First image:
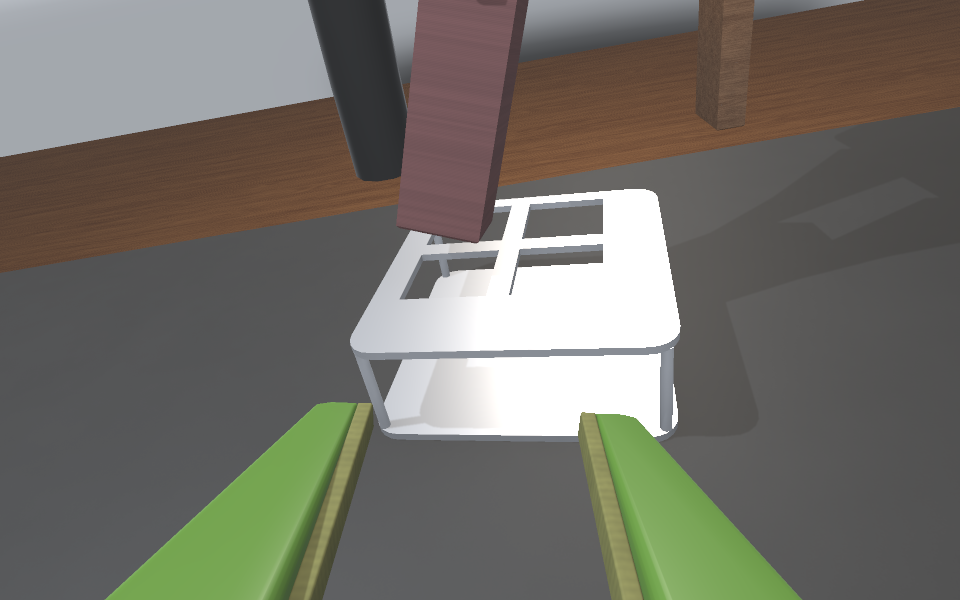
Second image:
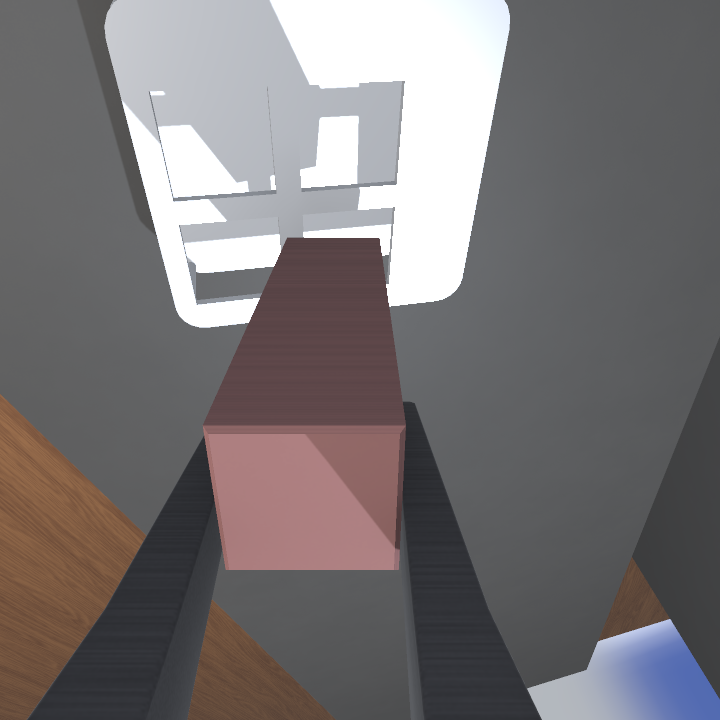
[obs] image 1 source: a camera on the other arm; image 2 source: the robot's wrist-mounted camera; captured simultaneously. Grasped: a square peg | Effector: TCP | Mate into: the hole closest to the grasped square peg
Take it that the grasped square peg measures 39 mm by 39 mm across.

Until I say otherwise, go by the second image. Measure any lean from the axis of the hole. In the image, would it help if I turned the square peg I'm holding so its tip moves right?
No

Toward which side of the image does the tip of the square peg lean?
Right

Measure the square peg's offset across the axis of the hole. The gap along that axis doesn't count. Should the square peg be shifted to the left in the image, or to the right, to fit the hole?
It should be shifted to the right.

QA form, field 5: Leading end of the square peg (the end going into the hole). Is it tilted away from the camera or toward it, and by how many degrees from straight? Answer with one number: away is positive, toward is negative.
19°
